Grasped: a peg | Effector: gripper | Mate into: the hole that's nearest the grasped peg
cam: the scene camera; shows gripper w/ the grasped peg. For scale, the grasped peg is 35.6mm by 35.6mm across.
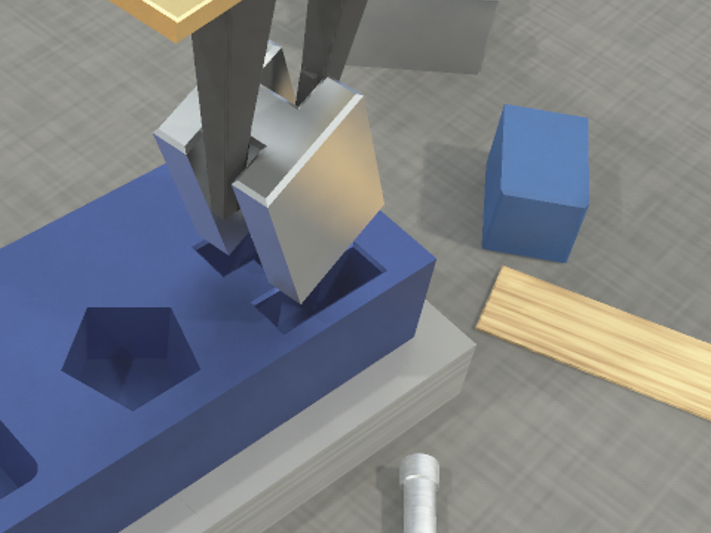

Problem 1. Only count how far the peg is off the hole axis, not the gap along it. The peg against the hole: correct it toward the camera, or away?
away
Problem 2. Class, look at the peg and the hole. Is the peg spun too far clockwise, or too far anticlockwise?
anticlockwise
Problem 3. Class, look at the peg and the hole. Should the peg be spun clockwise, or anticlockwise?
clockwise
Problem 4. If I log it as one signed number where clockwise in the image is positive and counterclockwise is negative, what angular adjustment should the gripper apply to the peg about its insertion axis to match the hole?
9°
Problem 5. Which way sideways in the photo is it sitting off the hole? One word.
left
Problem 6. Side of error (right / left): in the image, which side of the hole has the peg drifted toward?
Left
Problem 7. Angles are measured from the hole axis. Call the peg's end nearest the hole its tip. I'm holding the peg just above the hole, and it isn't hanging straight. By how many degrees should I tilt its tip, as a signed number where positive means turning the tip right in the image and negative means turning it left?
-13°
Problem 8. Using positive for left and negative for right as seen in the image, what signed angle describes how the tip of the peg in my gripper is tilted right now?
-13°
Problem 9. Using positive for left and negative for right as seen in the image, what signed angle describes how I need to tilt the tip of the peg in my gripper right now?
13°
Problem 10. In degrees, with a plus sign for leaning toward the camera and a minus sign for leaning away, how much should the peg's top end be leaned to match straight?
-18°
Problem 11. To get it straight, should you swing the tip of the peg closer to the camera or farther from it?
closer
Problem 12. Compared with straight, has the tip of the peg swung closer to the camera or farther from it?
farther
